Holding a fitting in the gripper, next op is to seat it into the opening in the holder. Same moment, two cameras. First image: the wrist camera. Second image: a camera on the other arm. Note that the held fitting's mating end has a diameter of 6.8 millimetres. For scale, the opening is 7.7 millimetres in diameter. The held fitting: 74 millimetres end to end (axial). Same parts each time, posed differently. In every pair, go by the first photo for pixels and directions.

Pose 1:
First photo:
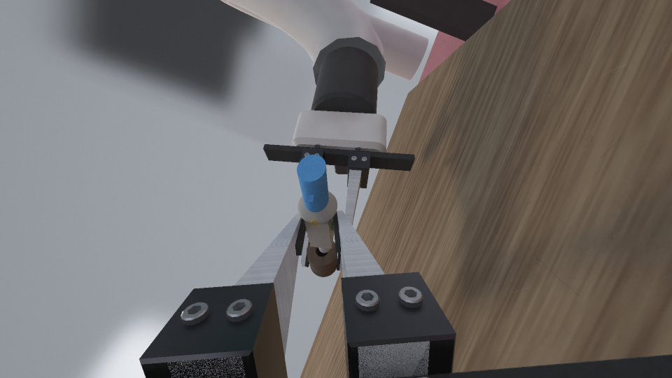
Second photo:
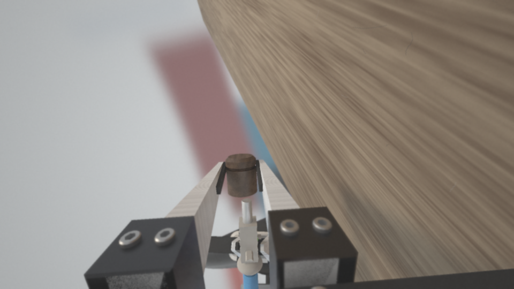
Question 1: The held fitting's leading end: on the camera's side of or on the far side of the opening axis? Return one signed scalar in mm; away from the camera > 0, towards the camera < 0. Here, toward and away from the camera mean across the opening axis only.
-1.6
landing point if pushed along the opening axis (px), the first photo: (325, 252)

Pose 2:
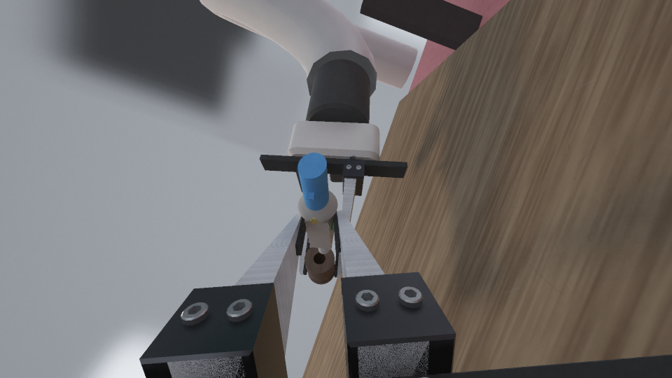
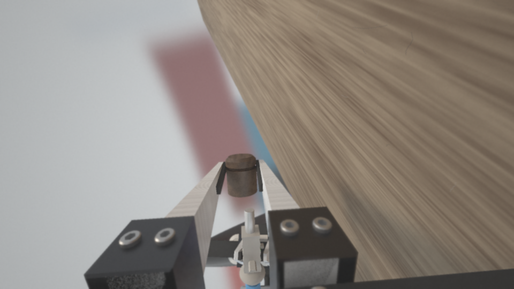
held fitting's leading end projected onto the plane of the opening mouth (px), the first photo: (325, 258)

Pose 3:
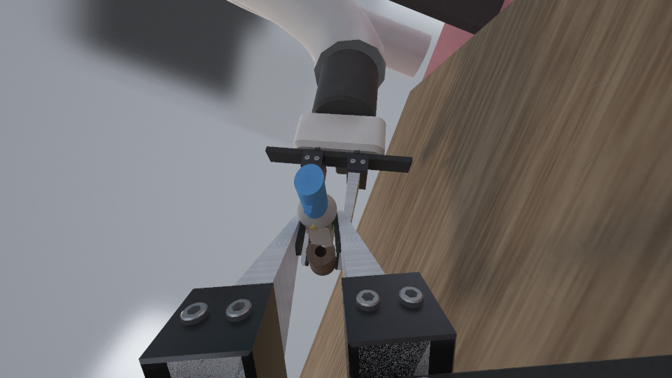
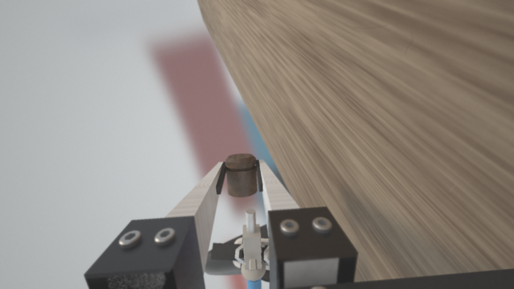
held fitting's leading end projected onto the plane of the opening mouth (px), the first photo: (327, 251)

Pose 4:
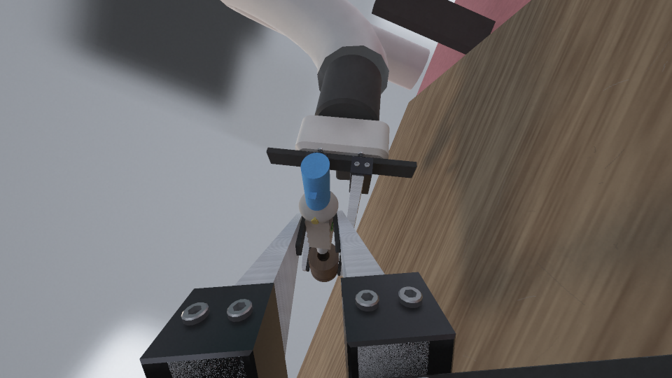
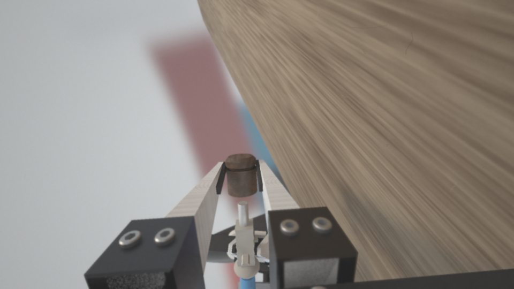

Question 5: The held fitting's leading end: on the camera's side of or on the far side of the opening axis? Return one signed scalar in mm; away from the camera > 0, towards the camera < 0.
+0.3
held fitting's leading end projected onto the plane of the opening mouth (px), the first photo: (323, 254)

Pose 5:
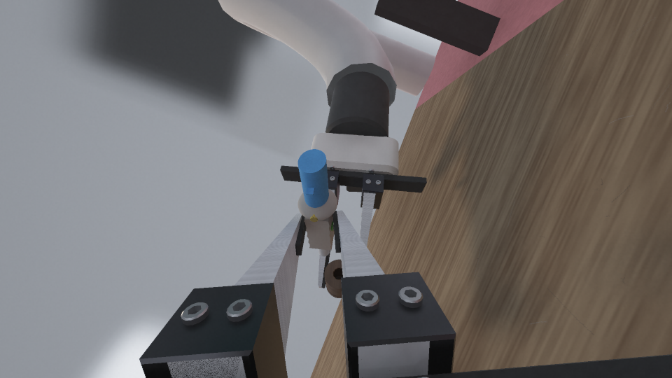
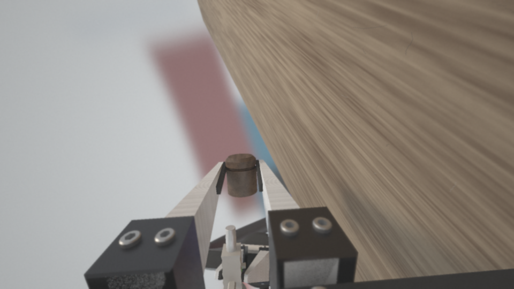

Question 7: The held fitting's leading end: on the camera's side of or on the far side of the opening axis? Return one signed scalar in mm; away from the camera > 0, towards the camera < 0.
+6.2
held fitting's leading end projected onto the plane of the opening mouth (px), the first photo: (326, 265)
